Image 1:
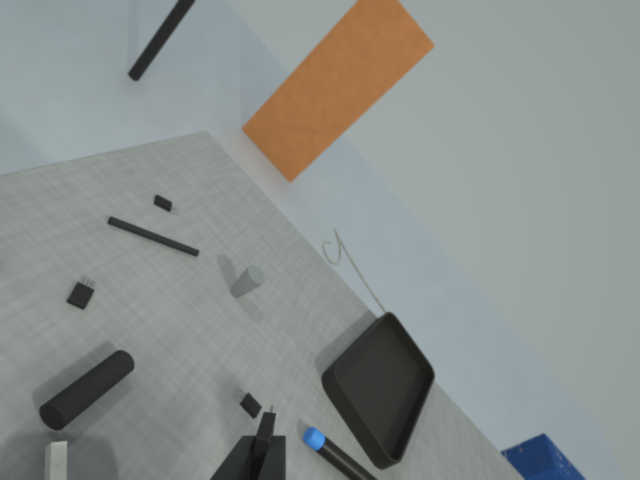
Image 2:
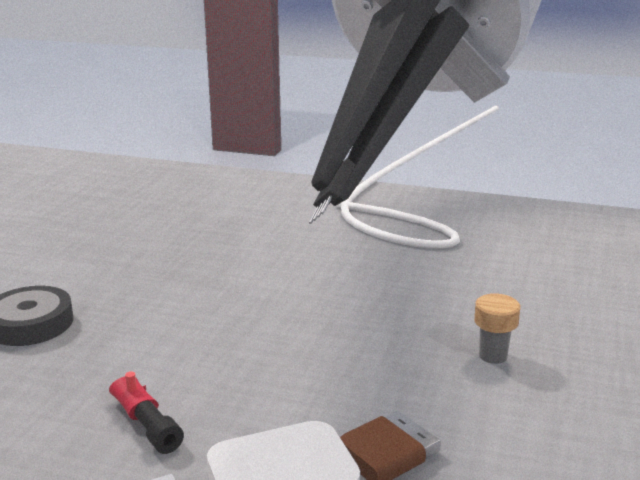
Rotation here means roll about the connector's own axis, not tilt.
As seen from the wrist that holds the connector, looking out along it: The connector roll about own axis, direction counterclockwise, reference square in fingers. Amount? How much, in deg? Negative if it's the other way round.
-7.7
